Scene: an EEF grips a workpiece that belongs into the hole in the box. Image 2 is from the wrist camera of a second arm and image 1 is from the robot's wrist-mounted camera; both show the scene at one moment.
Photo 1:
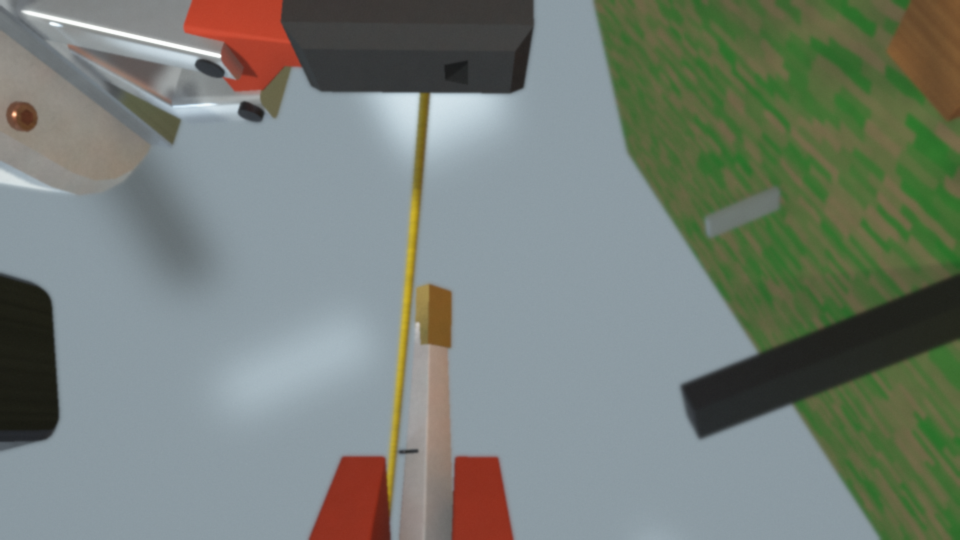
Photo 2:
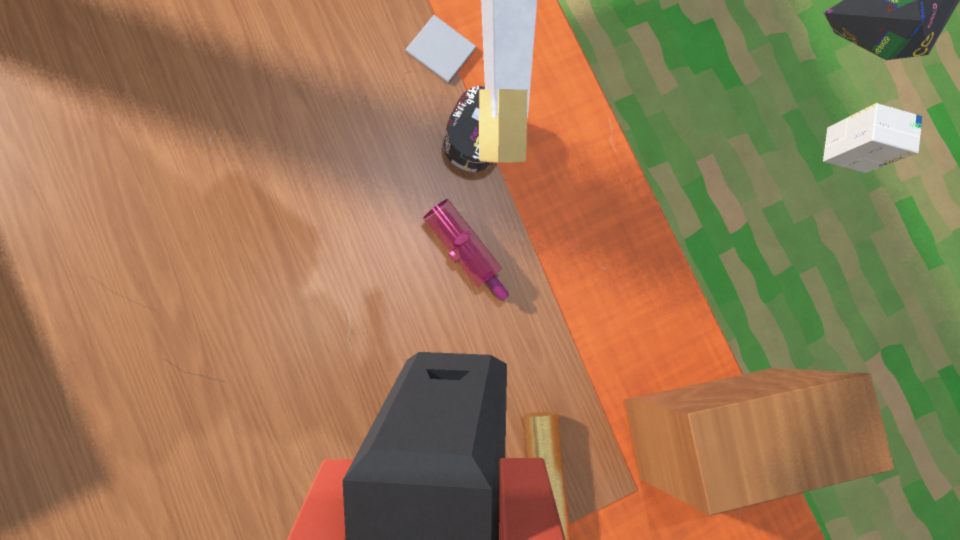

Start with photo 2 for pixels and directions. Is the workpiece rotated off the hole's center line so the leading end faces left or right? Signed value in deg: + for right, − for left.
0.0

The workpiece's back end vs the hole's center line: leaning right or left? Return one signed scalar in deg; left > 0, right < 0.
0.0

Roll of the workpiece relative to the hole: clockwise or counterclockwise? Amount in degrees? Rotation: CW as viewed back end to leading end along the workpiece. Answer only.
Counterclockwise, 31.0°

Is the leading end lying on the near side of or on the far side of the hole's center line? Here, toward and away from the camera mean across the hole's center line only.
Near side

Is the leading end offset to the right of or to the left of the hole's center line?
Right

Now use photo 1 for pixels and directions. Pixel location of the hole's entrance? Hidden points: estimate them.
x=456, y=72

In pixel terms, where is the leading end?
x=432, y=288

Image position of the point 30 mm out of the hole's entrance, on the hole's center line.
x=453, y=292

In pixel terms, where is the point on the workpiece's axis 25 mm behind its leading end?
x=428, y=484

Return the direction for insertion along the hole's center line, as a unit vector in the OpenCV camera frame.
[0.00, -0.97, 0.24]

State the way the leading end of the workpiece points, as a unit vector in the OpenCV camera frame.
[0.00, -0.97, 0.24]

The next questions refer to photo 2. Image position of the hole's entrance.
x=446, y=374

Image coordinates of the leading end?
x=506, y=161

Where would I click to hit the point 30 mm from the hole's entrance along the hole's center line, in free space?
x=445, y=140

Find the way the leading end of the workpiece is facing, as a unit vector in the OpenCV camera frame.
[-0.01, 0.97, 0.24]

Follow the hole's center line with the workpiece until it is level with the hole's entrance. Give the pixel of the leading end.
x=502, y=387

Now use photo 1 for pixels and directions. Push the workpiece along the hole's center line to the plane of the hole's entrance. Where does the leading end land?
x=436, y=100

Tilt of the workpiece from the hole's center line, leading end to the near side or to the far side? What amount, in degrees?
0.0°

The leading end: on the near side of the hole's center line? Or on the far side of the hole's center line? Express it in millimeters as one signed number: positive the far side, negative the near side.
8

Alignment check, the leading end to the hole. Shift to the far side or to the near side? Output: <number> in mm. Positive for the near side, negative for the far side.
8
